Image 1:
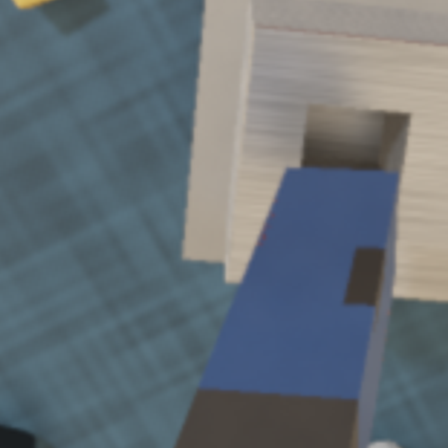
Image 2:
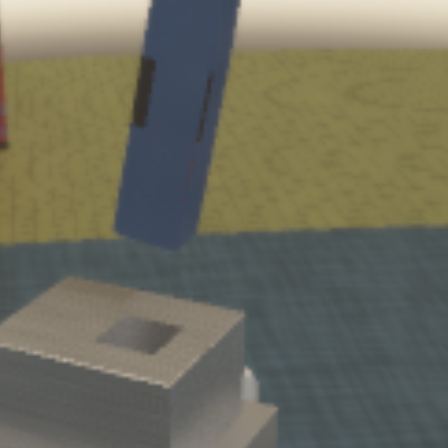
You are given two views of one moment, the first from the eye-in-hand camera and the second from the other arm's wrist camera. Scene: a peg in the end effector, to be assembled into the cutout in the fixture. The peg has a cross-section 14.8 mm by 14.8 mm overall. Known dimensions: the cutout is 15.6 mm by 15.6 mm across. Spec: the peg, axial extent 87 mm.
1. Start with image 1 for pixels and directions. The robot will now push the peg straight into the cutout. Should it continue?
No. Tilt the peg's back end 11° to the right, pivoting on its tip. Roll it 6° clockwise, as seen from its back end. Shift the peg 4.0 mm to the right. Then guide it straight in.
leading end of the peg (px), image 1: (341, 221)
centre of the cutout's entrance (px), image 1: (353, 158)
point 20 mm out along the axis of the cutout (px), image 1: (366, 199)
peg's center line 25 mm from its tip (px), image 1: (319, 304)
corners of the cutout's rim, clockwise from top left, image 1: (308, 103), (411, 113), (396, 211), (296, 202)
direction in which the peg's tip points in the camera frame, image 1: [0.16, -0.42, 0.90]
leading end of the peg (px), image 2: (155, 232)
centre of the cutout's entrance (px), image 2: (139, 334)
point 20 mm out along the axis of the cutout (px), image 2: (137, 252)
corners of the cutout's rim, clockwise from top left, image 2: (93, 341), (125, 314), (184, 327), (153, 355)
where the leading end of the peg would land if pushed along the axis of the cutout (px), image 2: (156, 334)
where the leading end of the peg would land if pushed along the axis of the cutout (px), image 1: (328, 167)
